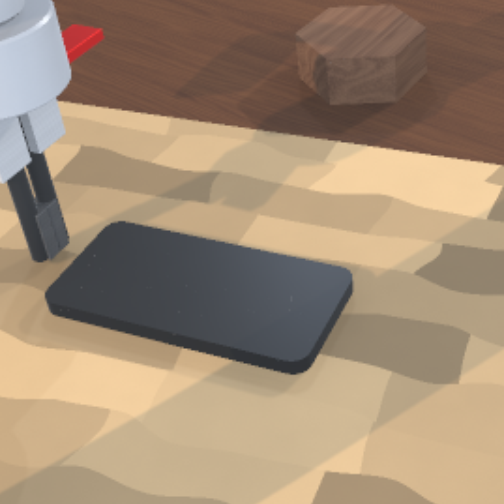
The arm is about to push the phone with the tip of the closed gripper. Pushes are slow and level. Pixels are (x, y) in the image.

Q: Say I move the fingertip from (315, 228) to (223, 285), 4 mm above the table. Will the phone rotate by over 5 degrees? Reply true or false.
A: true
